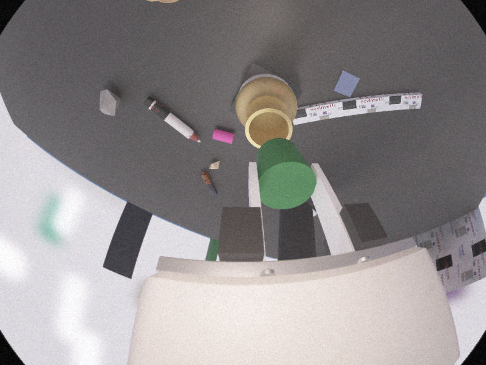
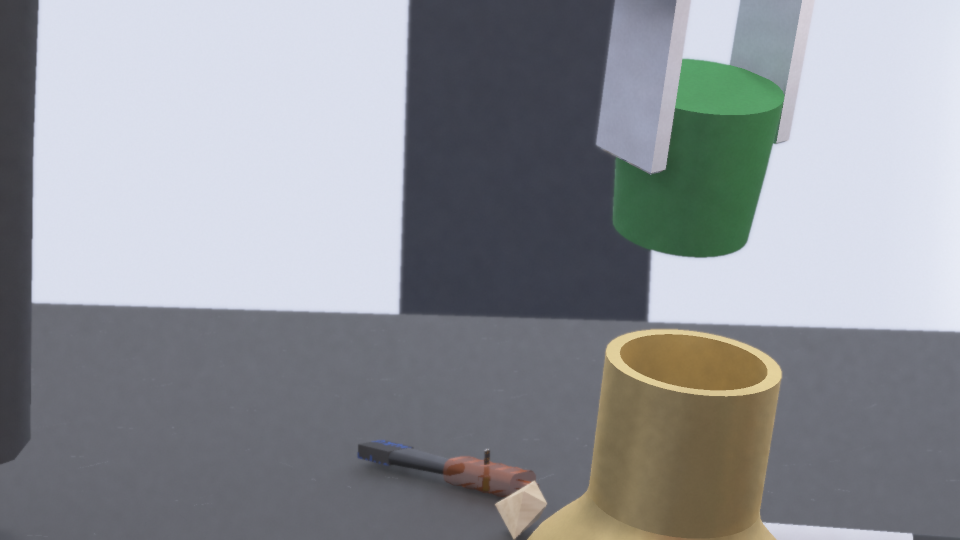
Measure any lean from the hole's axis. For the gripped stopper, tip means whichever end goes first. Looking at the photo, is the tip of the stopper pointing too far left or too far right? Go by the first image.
It's pointing too far left.

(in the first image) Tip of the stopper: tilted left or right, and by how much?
Left by 5.4°

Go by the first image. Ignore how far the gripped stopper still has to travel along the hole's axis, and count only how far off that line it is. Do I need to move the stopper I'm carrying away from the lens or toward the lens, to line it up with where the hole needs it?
I need to move it toward the lens.

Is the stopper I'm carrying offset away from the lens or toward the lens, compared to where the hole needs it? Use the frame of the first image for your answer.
It's offset away from the lens.

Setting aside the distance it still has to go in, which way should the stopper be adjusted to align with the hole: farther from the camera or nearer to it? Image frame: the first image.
Nearer

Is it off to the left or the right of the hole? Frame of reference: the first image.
right

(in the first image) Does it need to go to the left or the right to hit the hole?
left

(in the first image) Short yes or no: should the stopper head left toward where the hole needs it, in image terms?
Yes

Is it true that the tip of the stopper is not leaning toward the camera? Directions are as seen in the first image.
Yes

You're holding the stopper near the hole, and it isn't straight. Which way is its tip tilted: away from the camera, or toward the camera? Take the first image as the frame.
away
